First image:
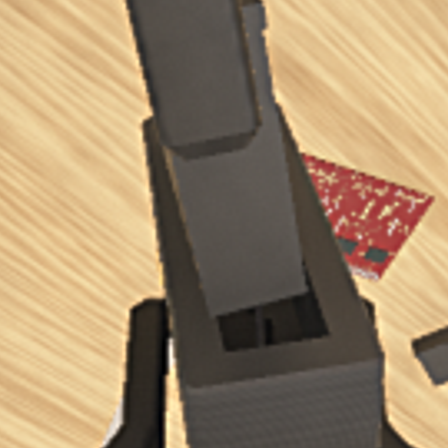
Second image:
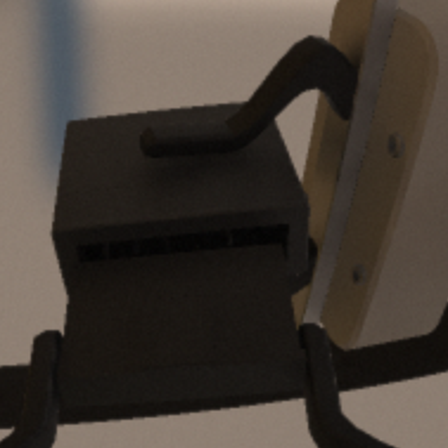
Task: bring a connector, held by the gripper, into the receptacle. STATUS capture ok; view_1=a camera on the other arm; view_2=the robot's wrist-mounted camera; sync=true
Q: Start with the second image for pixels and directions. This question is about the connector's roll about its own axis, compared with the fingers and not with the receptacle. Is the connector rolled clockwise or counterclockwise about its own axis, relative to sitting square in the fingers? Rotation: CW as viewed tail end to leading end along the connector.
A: counterclockwise
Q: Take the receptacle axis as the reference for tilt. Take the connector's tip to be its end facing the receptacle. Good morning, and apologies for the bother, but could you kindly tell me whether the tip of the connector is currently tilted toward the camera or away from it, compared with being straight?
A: Toward
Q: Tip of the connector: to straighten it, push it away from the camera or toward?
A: Away
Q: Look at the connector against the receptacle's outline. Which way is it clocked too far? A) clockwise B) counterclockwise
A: B
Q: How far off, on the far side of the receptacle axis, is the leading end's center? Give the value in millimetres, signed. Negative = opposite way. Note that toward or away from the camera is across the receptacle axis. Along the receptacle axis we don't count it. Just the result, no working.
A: 1.9
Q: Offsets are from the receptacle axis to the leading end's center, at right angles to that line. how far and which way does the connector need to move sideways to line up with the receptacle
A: 1.4 mm right
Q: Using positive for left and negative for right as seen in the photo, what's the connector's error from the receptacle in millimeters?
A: +1.4 mm
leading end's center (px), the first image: (219, 195)
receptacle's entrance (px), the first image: (240, 214)
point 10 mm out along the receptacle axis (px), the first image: (234, 129)
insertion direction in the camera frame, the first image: [0.07, 0.81, 0.59]
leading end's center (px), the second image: (178, 267)
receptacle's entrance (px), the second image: (184, 253)
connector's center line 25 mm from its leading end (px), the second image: (181, 378)
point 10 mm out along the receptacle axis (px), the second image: (188, 289)
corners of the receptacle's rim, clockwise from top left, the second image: (75, 245), (288, 223), (287, 261), (84, 282)
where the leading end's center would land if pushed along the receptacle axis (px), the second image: (177, 262)
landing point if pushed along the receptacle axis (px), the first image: (220, 209)
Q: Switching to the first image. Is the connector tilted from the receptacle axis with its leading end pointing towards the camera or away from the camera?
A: towards
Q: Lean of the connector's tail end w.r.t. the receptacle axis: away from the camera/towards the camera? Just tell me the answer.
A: away
